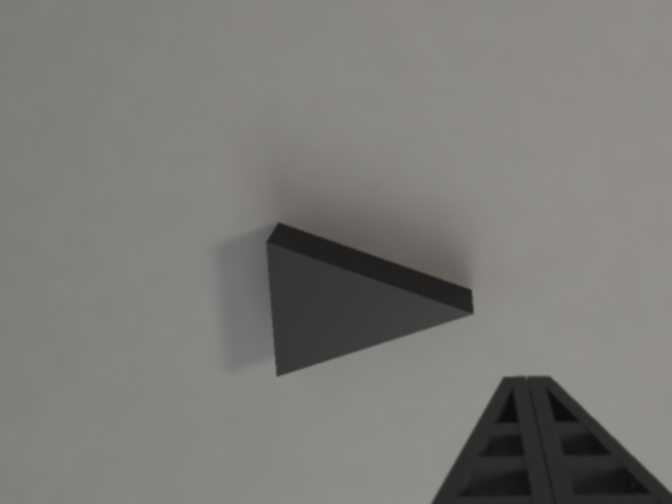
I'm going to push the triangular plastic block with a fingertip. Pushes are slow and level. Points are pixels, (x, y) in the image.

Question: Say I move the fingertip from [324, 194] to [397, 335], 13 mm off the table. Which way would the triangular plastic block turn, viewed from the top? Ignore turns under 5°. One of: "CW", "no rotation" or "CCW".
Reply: CW
